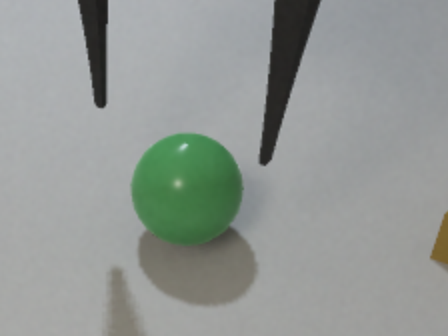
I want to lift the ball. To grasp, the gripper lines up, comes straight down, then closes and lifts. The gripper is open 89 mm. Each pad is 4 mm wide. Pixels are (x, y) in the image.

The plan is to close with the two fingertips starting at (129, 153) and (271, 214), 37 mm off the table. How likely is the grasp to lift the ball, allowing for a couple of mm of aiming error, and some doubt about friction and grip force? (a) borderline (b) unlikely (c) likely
c
